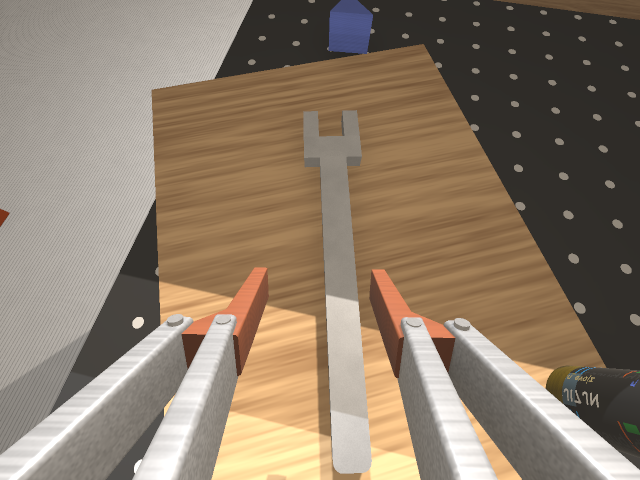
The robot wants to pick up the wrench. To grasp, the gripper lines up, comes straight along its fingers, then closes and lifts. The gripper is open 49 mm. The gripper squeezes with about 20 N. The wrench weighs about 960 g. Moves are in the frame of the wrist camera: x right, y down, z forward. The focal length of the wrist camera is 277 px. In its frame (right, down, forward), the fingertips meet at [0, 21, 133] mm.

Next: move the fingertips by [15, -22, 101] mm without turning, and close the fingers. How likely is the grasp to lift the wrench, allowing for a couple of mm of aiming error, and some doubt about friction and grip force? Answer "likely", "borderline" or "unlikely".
likely
